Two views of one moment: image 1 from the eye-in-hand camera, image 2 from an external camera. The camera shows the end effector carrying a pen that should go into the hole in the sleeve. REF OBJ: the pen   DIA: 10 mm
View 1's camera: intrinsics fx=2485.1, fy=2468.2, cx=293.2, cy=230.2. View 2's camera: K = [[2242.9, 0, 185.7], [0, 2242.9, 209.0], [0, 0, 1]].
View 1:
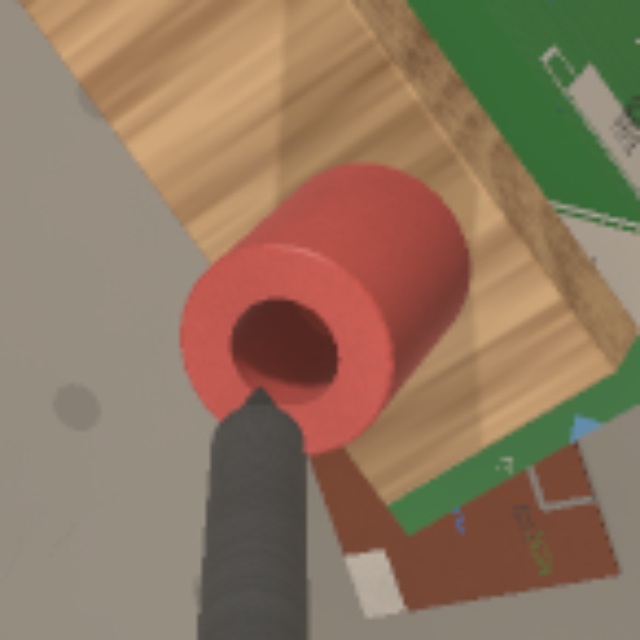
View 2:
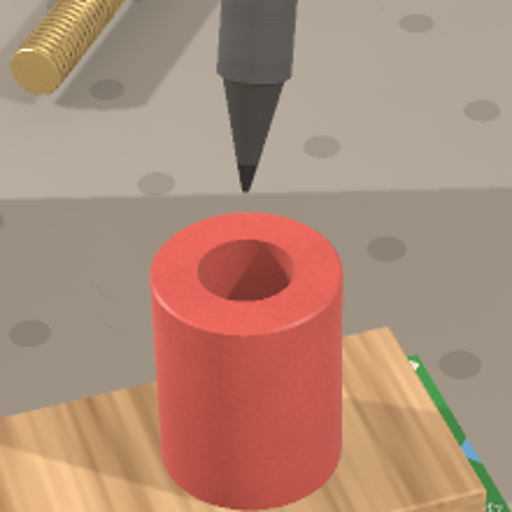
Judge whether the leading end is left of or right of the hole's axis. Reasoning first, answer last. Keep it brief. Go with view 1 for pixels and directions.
Leading end at [260, 390], hole at [284, 352]
Gap along the axis ≈ 12.4 mm
Pushed straight in, it lands at [296, 351]
Its miss has a component of 12.8 px right
Scale that way ≈ 8.19 px/mm
Offset = 12.8 / 8.19 = 1.6 mm
Final answer: right
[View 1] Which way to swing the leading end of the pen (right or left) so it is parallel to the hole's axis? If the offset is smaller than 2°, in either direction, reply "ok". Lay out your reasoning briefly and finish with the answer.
Leading end at [260, 390]
50 mm back along its center line: [254, 588]
If it were straight, that would be at [76, 586]
The difference has a component of 169.0 px right
At about 10.09 px/mm, that's 169.0 / 10.09 = 16.7 mm
Its rear end leans asin(16.7 / 50) = 20° that way, so its leading end points left
Final answer: right
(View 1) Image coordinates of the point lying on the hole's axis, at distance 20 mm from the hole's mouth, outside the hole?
[222, 417]
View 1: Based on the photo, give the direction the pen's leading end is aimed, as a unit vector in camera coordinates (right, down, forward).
[0.00, -0.31, 0.95]
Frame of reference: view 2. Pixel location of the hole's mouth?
[246, 270]
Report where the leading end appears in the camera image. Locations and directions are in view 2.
[245, 191]
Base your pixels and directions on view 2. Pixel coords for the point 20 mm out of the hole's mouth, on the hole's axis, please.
[242, 152]
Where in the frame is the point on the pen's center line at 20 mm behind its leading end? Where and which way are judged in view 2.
[255, 47]
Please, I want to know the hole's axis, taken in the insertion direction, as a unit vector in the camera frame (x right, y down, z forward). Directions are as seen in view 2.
[0.04, 0.79, 0.61]
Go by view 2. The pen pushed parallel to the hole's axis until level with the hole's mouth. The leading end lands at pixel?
[247, 262]
